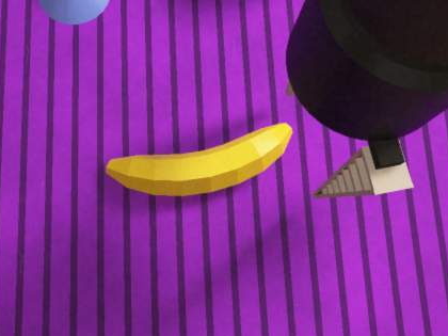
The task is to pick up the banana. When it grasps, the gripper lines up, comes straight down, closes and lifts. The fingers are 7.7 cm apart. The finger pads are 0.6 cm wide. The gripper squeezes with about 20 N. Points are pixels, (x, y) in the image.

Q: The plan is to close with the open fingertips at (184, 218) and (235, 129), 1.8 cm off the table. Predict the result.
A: It slips out of the fingers as they lift.
